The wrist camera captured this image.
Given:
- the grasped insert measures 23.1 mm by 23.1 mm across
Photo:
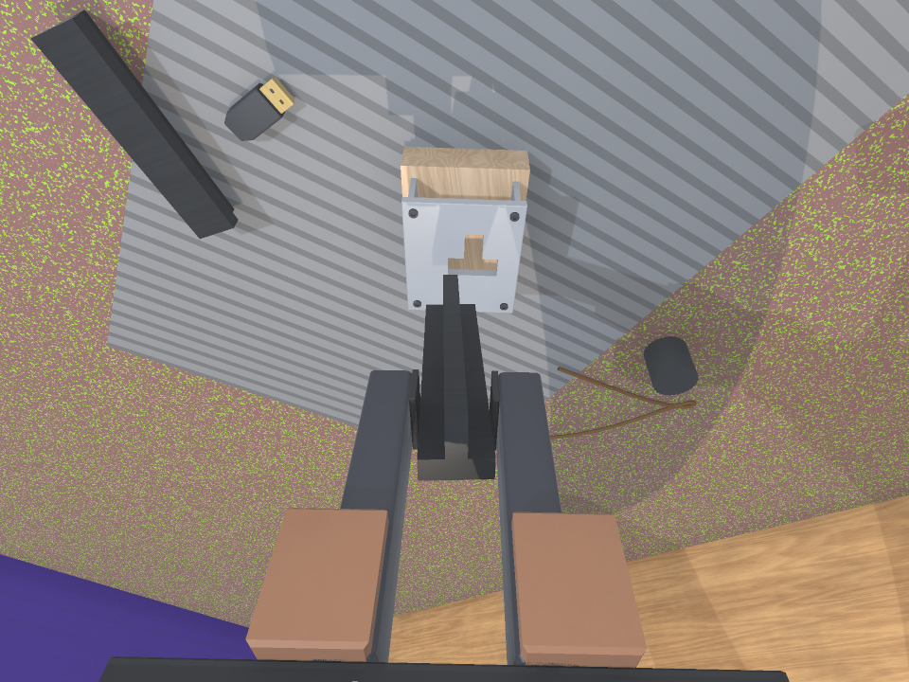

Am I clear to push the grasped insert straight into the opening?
Not yet. Tilt the grasped insert's tail end 3° left and 18° farther from the camera, pivoting on its tip. Move the grasped insert 10.6 mm right. Then push it straight in.
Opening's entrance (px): (473, 255)
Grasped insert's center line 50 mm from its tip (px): (452, 350)
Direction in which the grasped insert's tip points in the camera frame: [-0.03, -0.49, 0.87]
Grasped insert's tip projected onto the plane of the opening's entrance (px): (452, 255)
